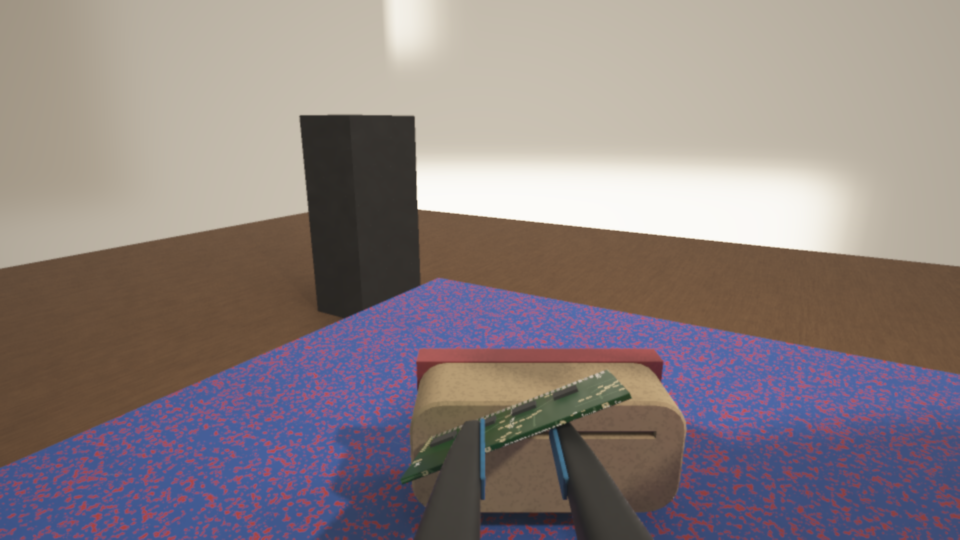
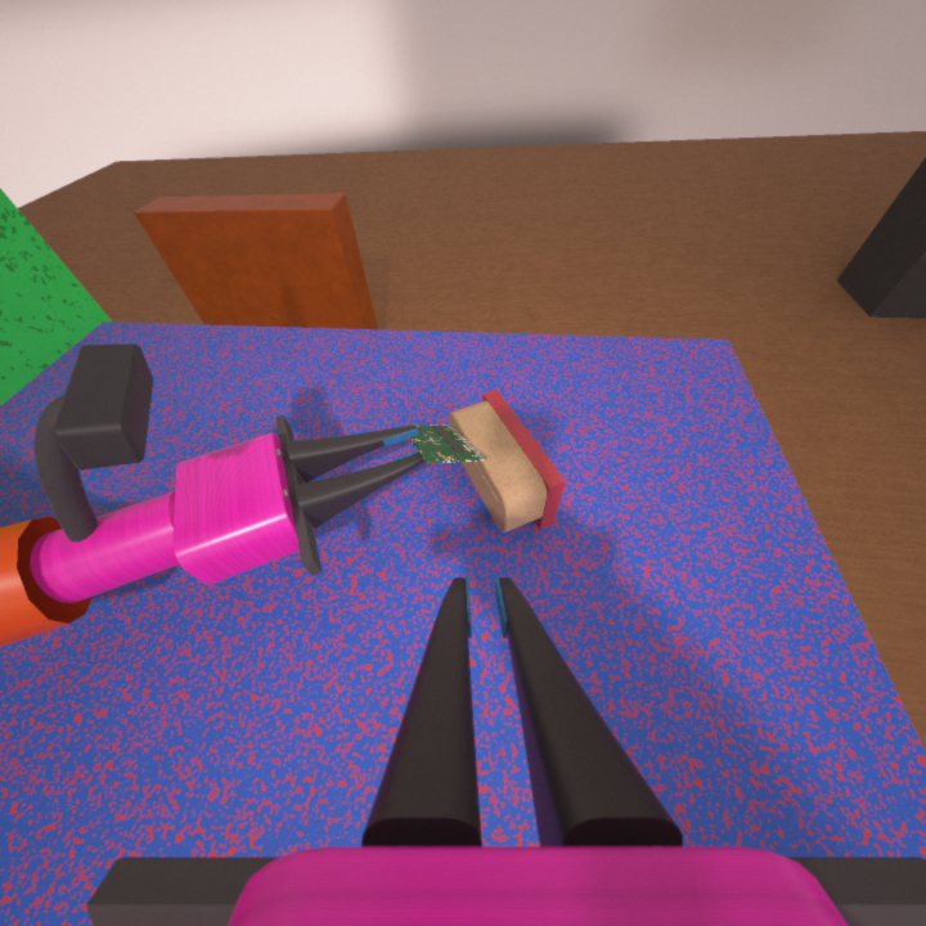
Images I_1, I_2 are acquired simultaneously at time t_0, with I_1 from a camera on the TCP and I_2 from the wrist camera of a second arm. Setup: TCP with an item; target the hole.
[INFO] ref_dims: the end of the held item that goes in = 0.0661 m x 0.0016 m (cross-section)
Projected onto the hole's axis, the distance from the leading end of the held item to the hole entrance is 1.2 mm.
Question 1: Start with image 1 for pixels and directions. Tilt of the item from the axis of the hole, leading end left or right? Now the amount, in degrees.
2.1 degrees right
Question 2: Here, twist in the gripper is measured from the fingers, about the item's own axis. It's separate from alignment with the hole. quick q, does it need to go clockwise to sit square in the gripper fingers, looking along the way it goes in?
yes
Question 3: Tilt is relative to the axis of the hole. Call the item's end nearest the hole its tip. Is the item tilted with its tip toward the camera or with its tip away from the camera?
It's tilted 19.4° with its tip away from the camera.
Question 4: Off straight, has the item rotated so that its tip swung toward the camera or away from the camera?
Away from the camera
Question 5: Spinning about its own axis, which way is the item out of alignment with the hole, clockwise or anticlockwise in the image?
It's out anticlockwise.
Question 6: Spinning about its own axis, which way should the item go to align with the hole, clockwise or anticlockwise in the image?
It should go clockwise.
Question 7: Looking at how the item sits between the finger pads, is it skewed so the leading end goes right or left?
Right
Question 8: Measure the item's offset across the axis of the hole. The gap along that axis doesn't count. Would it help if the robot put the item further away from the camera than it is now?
Yes
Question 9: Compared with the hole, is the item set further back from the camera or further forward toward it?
Further forward
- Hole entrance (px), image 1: (560, 434)
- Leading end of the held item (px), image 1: (518, 405)
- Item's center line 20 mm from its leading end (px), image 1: (516, 420)
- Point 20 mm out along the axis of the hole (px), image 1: (570, 472)
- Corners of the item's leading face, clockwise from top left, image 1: (433, 435), (604, 370), (606, 374), (434, 440)
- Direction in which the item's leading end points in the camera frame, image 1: [0.10, 0.04, 0.99]
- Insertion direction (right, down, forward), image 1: [0.00, -0.28, 0.96]
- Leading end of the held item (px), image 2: (466, 440)
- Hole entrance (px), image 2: (477, 465)
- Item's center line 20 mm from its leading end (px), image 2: (440, 441)
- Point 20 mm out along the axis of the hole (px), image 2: (451, 475)
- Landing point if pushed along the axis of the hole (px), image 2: (468, 440)
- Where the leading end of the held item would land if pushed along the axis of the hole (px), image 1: (518, 403)
